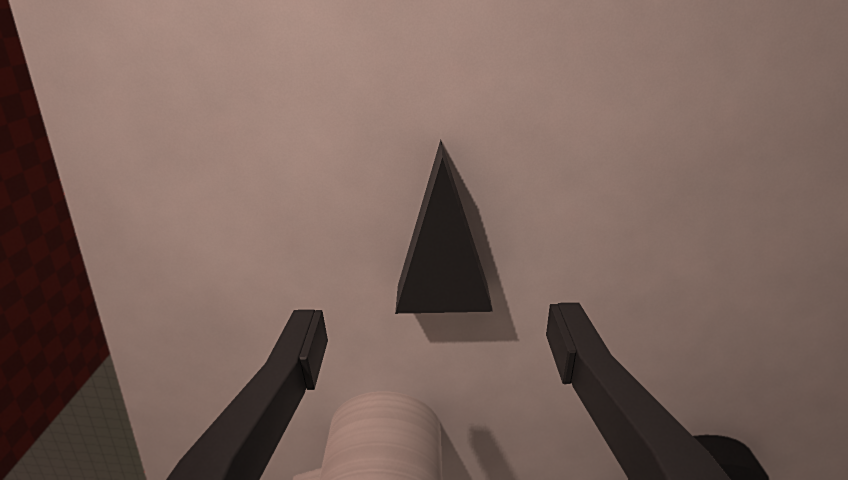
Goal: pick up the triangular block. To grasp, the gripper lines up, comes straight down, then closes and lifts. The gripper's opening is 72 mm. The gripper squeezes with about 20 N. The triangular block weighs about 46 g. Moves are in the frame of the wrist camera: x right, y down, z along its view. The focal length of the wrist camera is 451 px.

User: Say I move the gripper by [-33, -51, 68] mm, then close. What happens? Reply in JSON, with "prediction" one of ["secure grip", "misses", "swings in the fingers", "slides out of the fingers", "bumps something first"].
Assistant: {"prediction": "bumps something first"}
